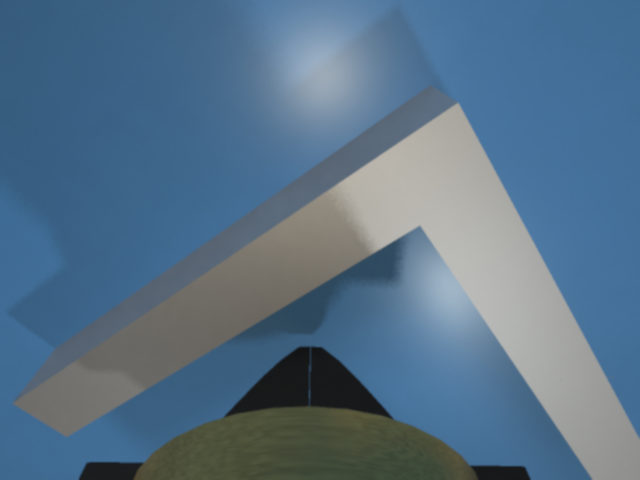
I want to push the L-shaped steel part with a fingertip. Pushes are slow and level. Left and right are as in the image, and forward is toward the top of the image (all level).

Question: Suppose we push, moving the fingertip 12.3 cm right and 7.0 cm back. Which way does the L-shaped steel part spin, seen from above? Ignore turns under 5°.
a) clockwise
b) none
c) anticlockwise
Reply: b
